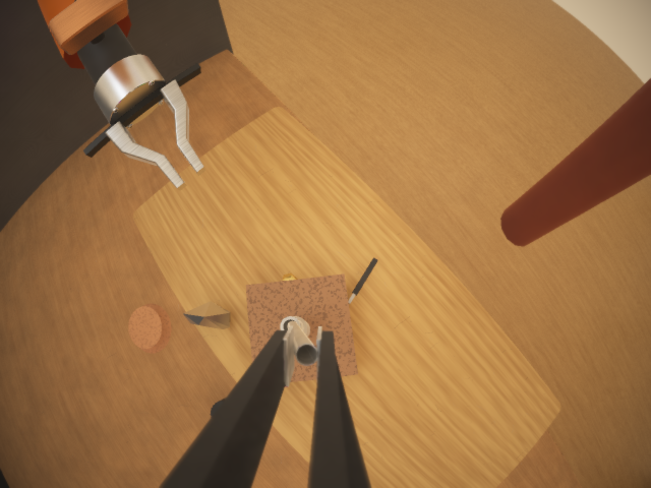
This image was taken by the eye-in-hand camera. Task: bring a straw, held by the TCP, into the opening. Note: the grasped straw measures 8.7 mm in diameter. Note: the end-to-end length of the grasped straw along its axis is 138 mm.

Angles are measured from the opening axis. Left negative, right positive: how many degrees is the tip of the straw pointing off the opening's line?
-9°
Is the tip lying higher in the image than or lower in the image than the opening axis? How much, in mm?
0.4 mm higher
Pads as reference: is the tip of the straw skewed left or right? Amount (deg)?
9° left
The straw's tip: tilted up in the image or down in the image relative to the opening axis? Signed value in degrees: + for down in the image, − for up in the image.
-7
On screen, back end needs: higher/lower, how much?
Higher, 7°
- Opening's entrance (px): x=290, y=326
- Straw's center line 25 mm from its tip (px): x=293, y=328
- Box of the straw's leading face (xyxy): [287, 320, 297, 331]
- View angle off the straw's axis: 5°
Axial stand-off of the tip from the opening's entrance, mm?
Hard to tell from nearly end-on: probably 0 to 9 mm. A side view would settle it.
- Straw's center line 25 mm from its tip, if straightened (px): x=288, y=324
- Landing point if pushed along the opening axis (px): x=292, y=326
